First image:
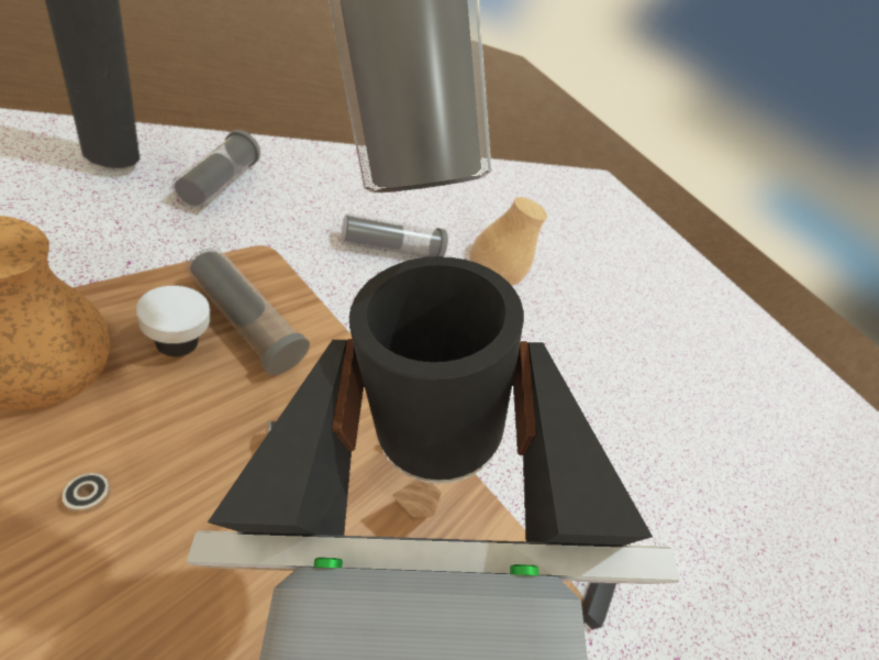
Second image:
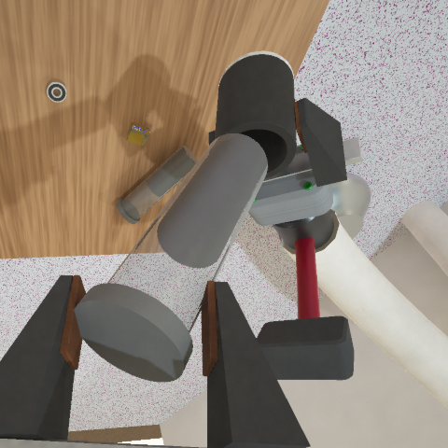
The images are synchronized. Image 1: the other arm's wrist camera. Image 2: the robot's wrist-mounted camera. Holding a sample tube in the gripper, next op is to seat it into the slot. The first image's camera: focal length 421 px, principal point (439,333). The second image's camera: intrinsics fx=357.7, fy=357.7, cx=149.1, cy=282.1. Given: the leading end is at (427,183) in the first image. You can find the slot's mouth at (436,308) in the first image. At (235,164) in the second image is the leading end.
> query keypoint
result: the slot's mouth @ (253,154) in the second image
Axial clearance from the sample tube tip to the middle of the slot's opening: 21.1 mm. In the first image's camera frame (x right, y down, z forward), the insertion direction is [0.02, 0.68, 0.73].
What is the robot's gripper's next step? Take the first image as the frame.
Swing the sample tube's back end 5 deg to the right and 24 deg nearer to the camera, pivoting on its leading end. Move the sample tube 18.6 mm nearer to the camera. Then push it straight in.
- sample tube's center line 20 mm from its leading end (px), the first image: (414,82)
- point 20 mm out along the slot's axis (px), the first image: (433,235)
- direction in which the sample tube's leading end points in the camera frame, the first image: [0.13, 0.91, 0.39]
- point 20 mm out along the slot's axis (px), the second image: (253,185)
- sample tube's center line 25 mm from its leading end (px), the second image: (217,193)
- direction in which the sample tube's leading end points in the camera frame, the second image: [0.43, -0.68, 0.59]
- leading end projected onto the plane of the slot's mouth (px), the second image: (237,129)
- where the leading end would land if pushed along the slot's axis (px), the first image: (431,259)

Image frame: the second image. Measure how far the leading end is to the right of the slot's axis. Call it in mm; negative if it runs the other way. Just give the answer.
-8.2
